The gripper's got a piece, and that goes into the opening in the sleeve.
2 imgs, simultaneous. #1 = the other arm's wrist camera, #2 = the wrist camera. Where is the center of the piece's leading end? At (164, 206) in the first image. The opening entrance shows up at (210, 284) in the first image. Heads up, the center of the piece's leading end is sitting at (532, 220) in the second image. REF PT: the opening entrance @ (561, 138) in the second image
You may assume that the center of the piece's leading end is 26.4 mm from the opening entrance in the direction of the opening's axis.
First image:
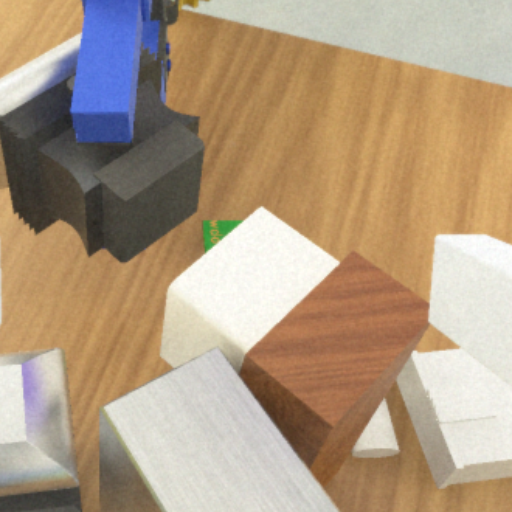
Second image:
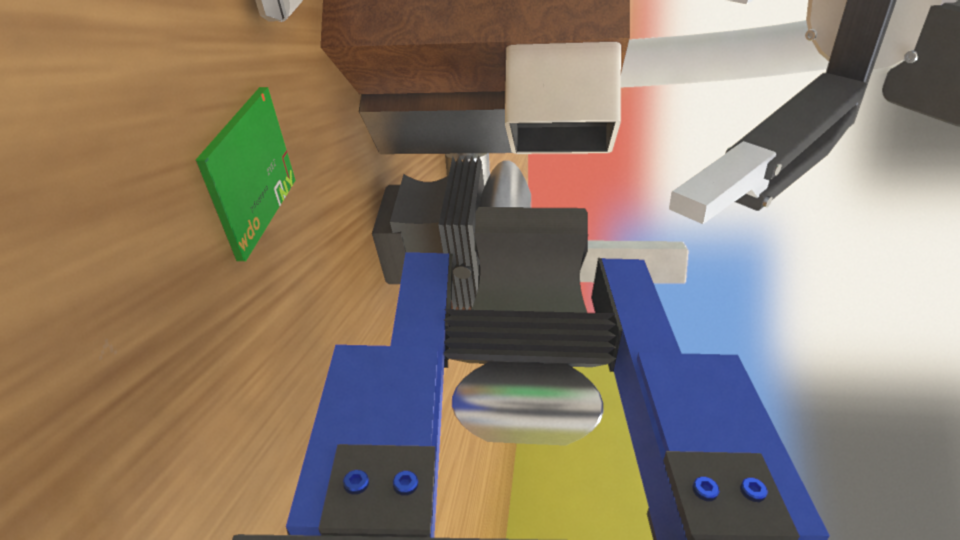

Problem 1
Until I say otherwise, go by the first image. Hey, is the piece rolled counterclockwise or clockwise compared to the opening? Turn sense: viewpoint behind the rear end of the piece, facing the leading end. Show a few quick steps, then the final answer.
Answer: Across its leading end, its midline runs from (125, 233) to (200, 181)
Matched to the opening, that would run from (125, 232) to (200, 181)
So it's rolled about 2° clockwise
Final answer: Clockwise
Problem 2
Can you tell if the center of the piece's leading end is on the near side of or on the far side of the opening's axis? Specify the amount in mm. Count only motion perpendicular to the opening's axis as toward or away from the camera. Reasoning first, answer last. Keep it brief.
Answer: The first image: leading end at (164, 206), opening at (210, 284)
The second image: leading end at (532, 220), opening at (561, 138)
Let g be the gap along the axis, d the offset away from the first image's camera, and s the offset downward in the first image
s ≈ -7.8 mm
In the first image it looks 21.1 mm out along the axis: 0.95 g - 0.3 d - 0.01 s = 21.1
In the second image it looks -7.4 mm across the axis (right is positive): -0.85 d - 0.52 s = -7.4
Solving: g = 26.4 mm, d = 13.5 mm
Final answer: Far side, 13.5 mm
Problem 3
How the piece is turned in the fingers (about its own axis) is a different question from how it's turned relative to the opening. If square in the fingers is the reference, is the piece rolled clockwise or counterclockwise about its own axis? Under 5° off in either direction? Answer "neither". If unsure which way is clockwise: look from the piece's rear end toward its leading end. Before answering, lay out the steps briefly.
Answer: Across its leading end, its midline runs from (125, 233) to (200, 181)
Square in the fingers, that would run from (126, 237) to (201, 177)
So it's rolled about 7° counterclockwise
Final answer: Counterclockwise
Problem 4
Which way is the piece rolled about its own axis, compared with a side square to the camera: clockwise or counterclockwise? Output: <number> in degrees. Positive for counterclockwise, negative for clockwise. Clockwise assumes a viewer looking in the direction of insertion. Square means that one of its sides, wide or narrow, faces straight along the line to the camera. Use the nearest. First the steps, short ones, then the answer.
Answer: Across its leading end, its midline runs from (125, 233) to (200, 181)
Square to the camera, that would run from (130, 245) to (197, 168)
So it's rolled about 30° counterclockwise
Final answer: 30
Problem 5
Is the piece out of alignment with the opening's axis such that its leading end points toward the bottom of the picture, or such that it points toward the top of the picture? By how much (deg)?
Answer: Down, 3°
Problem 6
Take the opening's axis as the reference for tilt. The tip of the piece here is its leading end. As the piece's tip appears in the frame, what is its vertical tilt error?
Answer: Tip tilted down
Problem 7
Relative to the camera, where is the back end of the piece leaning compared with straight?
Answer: Away from the camera
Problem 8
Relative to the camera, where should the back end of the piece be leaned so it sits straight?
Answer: Toward the camera
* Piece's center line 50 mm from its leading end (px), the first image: (42, 101)
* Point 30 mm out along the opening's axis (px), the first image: (116, 209)
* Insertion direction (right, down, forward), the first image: [0.70, 0.57, -0.43]
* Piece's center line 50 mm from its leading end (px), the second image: (527, 414)
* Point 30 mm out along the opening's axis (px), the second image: (560, 241)
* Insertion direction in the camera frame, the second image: [0.03, -0.99, 0.10]
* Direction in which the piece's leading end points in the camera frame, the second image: [0.03, -0.99, 0.16]
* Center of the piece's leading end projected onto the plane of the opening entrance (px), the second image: (533, 123)
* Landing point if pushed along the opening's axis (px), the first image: (244, 268)
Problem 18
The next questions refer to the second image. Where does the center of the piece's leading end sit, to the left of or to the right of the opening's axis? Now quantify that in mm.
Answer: Left, 7.7 mm
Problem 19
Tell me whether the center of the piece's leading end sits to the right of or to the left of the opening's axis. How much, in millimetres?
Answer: Left, 7.7 mm
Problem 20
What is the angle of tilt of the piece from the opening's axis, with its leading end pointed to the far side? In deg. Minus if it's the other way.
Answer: 4
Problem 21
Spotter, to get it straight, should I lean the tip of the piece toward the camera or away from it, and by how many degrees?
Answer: Toward the camera, 4°
